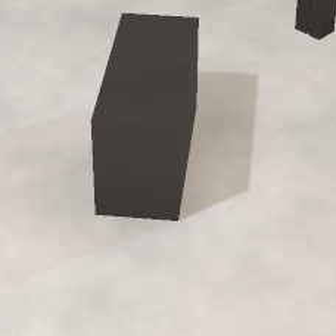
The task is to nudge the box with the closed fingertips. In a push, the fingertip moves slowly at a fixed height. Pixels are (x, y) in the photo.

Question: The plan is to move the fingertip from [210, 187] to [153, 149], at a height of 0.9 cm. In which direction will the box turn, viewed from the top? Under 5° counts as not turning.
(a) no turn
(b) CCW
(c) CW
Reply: c
